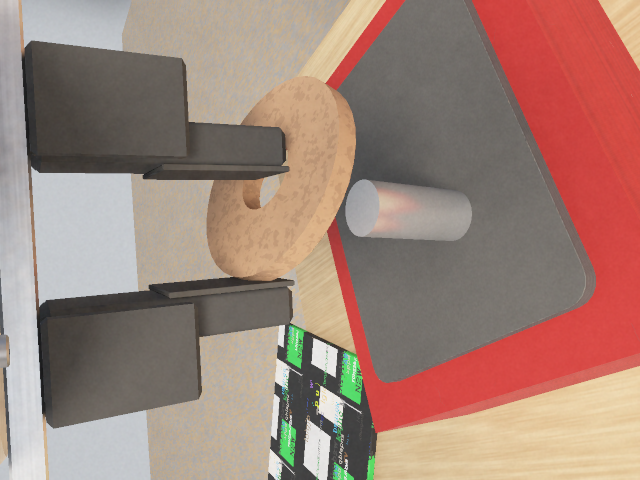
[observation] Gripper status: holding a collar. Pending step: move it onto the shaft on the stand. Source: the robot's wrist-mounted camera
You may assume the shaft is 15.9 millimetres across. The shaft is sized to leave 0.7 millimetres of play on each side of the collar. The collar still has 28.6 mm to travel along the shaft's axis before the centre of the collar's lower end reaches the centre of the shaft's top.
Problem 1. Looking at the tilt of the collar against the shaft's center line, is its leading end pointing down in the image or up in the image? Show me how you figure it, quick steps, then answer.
Leading end at [281, 182]
10 mm back along its center line: [247, 166]
If it were straight, that would be at [242, 178]
The difference has a component of 12.4 px up in the image
At about 4.42 px/mm, that's 12.4 / 4.42 = 2.8 mm
Its back end leans asin(2.8 / 10) = 16° that way, so its leading end points down in the image
So: Down

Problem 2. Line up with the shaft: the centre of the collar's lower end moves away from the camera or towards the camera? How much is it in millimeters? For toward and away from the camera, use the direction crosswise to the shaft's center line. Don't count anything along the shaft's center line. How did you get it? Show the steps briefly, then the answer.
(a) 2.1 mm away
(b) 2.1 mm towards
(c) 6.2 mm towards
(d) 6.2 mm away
Leading end at [281, 182], shaft at [361, 208]
Gap along the axis ≈ 28.6 mm
Pushed straight on, it lands at [376, 192]
Its miss has a component of 13.7 px towards the camera
Scale that way ≈ 2.21 px/mm
Offset = 13.7 / 2.21 = 6.2 mm
So: d

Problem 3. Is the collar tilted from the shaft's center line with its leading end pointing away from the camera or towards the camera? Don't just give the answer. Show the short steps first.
Leading end at [281, 182]
10 mm back along its center line: [247, 166]
If it were straight, that would be at [242, 178]
The difference has a component of 1.8 px towards the camera
At about 1.75 px/mm, that's 1.8 / 1.75 = 1.0 mm
Its back end leans asin(1.0 / 10) = 6° that way, so its leading end points away from the camera
So: Away
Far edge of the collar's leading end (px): [233, 176]
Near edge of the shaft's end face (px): [379, 210]
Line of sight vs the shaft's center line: 54°
